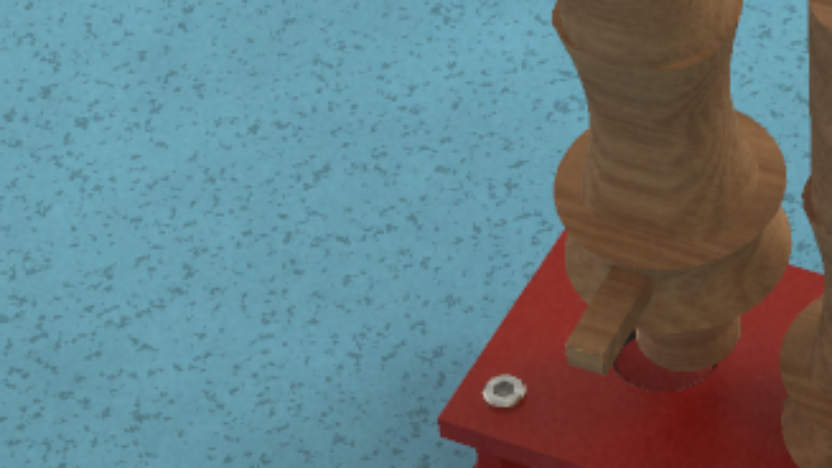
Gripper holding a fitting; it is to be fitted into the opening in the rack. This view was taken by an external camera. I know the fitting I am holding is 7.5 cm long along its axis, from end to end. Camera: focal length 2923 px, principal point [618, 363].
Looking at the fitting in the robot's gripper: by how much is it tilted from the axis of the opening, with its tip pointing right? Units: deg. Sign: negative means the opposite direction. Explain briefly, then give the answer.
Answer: Tip at [688, 332]
30 mm back along its center line: [664, 140]
If it were straight, that would be at [675, 131]
The difference has a component of 11.4 px left
At about 9.96 px/mm, that's 11.4 / 9.96 = 1.1 mm
Its back end leans asin(1.1 / 30) = 2° that way, so its tip points right
Final answer: 2
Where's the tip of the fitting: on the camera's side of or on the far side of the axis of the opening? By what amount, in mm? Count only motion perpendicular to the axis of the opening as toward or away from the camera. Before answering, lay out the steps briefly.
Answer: Tip at [688, 332], opening at [665, 349]
Gap along the axis ≈ 5.1 mm
Pushed straight in, it lands at [690, 363]
Its miss has a component of 16.4 px towards the camera
Scale that way ≈ 6.76 px/mm
Offset = 16.4 / 6.76 = 2.4 mm
Final answer: camera's side, 2.4 mm
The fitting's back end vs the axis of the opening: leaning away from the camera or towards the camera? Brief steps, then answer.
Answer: If it were straight, the fitting would be seen about 43° from end-on
It's seen about 40° from end-on
Its back end leans 43 - 40 = 3° towards the camera, so its tip points away from the camera
Final answer: towards
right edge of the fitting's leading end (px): [738, 327]
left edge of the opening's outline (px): [612, 353]
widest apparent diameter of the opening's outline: 106 px
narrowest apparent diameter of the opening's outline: 78 px
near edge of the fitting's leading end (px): [691, 371]
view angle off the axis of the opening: 42°
